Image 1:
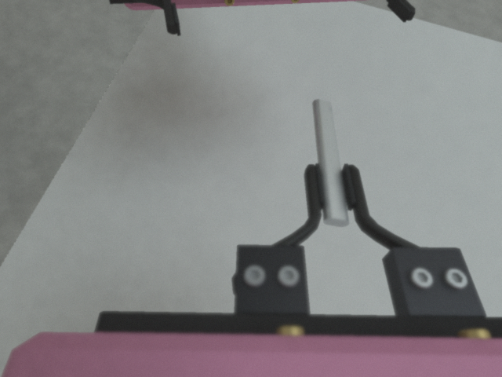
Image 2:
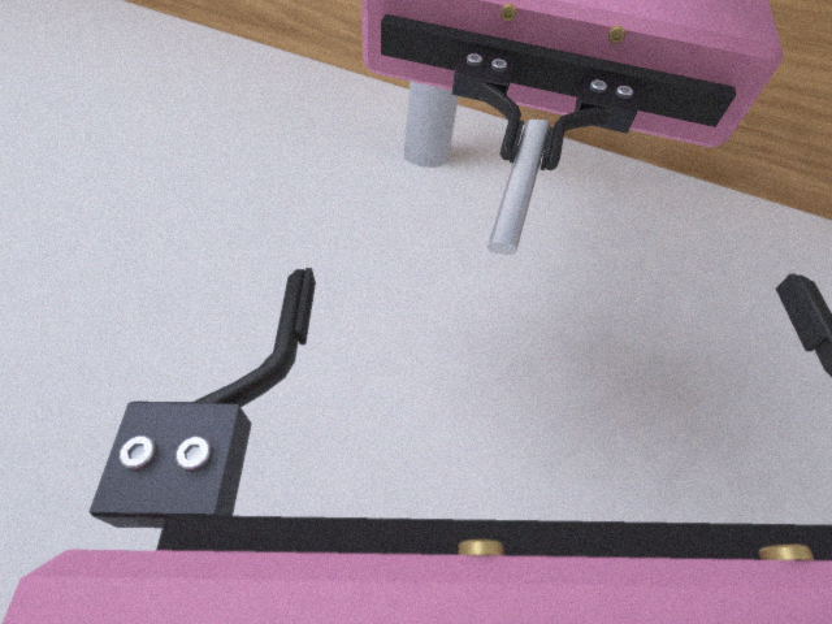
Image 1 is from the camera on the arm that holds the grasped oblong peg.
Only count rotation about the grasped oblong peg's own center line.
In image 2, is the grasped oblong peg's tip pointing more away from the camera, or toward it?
Toward

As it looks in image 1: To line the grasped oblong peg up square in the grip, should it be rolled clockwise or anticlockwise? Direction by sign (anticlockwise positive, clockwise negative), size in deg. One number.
14

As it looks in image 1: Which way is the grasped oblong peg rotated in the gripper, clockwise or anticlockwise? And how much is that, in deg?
Clockwise, 14 deg
